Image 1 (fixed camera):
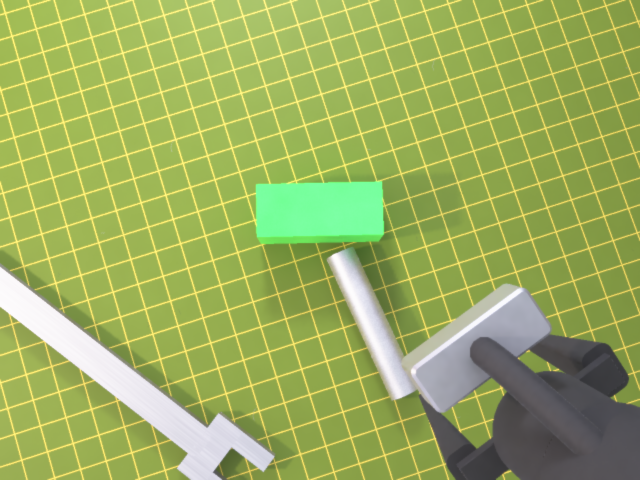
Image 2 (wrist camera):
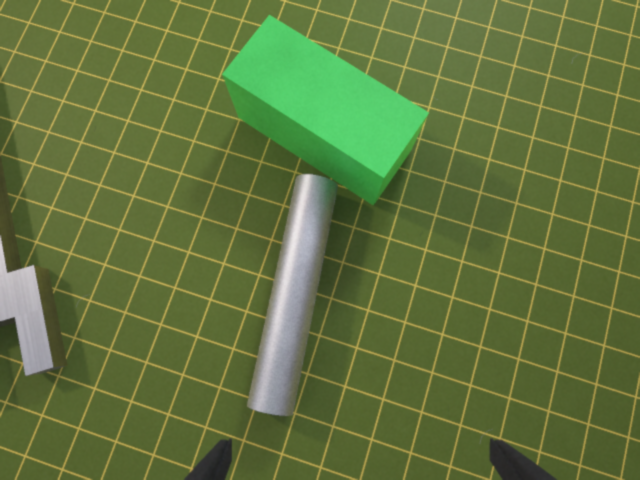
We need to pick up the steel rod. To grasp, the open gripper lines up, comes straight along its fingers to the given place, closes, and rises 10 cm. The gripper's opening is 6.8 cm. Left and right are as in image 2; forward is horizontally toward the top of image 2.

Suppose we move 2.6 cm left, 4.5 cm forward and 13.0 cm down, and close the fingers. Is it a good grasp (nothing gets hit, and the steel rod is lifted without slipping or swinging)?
Yes
